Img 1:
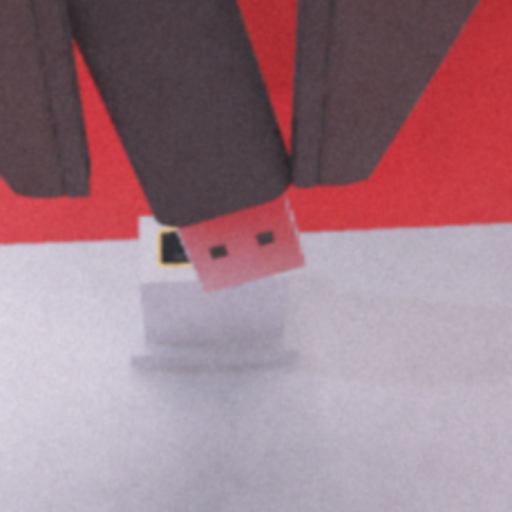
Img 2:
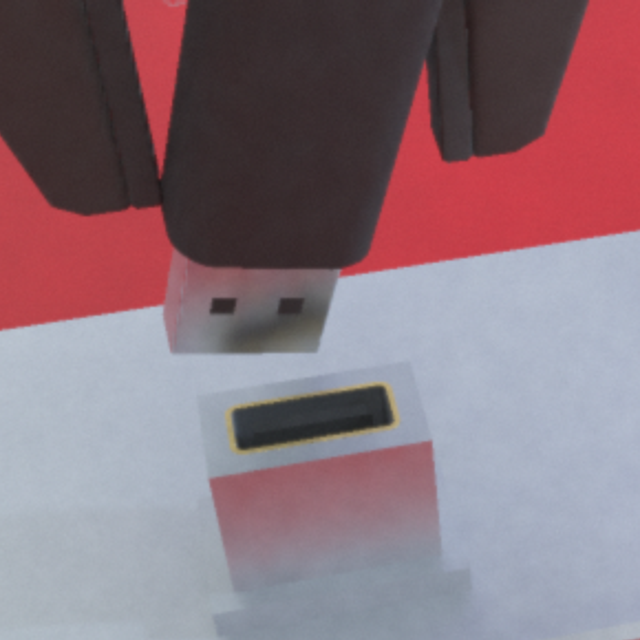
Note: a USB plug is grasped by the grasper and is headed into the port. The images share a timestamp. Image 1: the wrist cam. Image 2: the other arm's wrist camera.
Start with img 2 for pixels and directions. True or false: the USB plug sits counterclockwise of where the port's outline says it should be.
True.
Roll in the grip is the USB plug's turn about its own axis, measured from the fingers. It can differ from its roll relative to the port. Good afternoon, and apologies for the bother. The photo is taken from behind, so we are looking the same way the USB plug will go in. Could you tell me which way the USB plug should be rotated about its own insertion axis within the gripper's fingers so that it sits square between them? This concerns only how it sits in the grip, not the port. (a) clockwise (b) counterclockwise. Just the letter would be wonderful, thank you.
a
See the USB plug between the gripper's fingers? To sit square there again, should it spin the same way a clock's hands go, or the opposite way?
It should spin the same way as a clock's hands, by 2°.
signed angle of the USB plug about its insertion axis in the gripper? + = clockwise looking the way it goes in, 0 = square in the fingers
-2°
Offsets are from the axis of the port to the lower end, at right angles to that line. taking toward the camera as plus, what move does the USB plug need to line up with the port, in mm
+7 mm
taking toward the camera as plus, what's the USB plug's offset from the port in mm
-7 mm
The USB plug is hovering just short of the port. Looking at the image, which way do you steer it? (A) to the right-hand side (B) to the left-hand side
A
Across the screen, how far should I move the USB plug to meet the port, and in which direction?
4 mm to the right
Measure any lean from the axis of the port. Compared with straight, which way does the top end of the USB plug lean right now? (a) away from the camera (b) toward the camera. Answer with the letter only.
b
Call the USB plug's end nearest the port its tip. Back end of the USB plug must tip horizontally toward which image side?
Left
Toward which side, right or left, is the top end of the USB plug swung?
right
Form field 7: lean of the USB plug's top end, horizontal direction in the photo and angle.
Right, 16°
